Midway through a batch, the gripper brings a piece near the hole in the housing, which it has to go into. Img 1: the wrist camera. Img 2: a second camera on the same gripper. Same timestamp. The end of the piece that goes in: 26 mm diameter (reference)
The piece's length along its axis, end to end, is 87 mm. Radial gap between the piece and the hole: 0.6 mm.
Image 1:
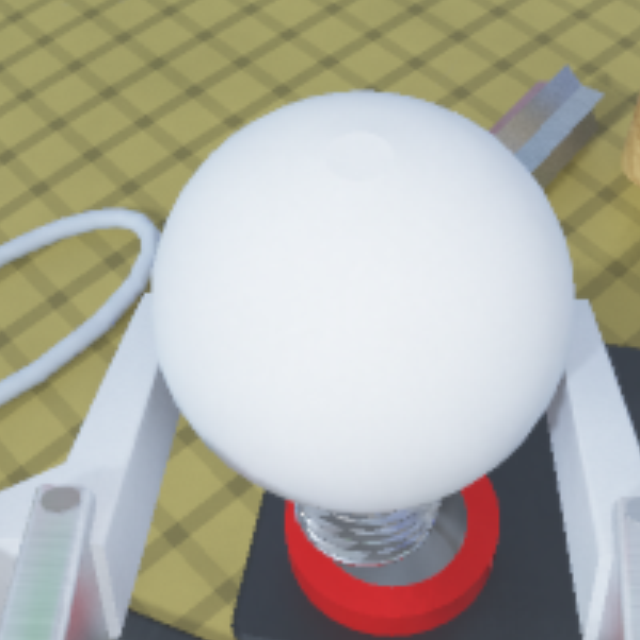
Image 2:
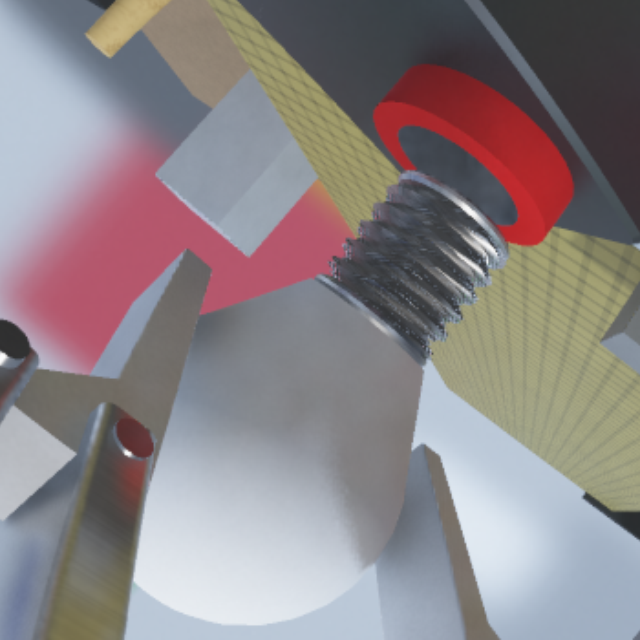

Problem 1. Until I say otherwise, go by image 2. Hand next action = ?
Move the piece 4 mm left and 2 mm closer to the camera. Then guide it straight in.
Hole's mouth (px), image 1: [392, 517]
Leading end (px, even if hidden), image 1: [367, 504]
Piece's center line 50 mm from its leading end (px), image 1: [363, 341]
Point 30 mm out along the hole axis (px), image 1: [393, 433]
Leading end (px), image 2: [456, 213]
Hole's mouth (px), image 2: [456, 177]
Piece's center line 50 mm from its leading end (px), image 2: [277, 429]
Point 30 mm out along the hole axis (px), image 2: [352, 306]
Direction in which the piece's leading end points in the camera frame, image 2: [0.65, -0.75, 0.14]
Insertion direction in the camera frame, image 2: [0.65, -0.75, 0.14]
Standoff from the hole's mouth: 5 mm
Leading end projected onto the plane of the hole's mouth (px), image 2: [471, 193]
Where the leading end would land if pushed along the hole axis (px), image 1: [367, 516]
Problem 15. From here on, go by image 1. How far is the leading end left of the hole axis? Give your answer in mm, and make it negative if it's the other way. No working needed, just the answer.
+4
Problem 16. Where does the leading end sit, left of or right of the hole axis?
Left
